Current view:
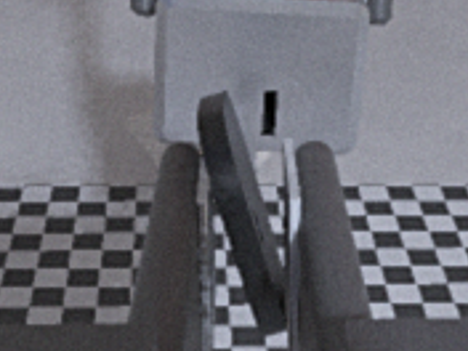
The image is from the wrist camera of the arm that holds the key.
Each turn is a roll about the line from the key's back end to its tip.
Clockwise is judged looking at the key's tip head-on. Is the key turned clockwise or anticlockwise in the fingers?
Clockwise

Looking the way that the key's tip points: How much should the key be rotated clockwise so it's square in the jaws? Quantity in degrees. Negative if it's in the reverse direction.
16
